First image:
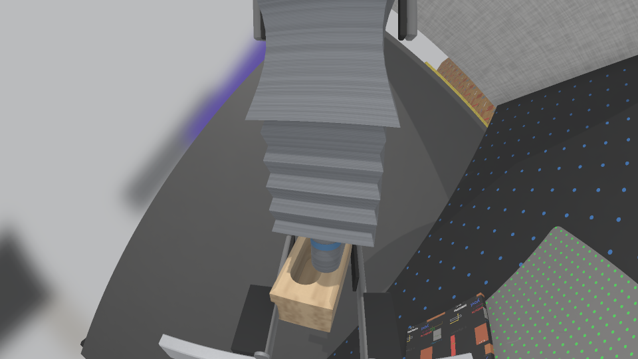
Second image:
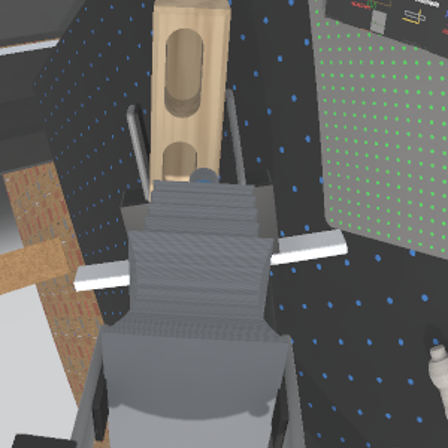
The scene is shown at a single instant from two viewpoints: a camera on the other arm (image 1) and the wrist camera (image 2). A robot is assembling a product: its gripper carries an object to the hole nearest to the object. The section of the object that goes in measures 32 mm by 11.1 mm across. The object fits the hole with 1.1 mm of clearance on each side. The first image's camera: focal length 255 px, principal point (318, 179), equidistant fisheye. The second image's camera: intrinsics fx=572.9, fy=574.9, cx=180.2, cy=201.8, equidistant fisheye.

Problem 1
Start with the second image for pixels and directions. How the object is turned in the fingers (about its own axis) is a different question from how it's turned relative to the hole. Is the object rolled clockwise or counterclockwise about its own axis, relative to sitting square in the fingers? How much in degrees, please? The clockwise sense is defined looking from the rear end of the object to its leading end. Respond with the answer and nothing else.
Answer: 0°

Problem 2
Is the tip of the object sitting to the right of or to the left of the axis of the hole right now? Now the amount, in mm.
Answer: Right, 9.1 mm

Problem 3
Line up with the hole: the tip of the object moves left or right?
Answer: Left

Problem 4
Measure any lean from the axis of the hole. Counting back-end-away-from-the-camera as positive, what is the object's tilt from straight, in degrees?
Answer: -3 degrees

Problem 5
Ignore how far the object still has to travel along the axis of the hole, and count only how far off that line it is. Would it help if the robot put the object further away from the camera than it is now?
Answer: No

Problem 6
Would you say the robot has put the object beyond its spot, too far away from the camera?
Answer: Yes

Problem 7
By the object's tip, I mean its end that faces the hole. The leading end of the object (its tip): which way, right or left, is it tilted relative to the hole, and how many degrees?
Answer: Right, 3°

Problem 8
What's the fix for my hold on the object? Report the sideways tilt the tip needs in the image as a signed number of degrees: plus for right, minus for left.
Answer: -3°
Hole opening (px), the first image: (312, 256)
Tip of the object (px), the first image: (331, 247)
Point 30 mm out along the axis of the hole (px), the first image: (312, 203)
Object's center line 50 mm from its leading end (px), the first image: (333, 128)
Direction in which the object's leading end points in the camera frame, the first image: [0.01, 0.90, 0.44]
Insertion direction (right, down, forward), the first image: [-0.02, 0.87, 0.50]
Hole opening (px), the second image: (178, 181)
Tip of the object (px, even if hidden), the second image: (202, 204)
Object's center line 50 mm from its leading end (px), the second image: (198, 281)
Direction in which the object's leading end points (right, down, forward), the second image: [0.06, -0.46, 0.88]
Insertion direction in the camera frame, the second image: [0.01, -0.52, 0.86]
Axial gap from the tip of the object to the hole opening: 11.7 mm
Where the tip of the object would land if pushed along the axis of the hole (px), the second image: (202, 188)
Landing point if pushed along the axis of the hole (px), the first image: (330, 265)
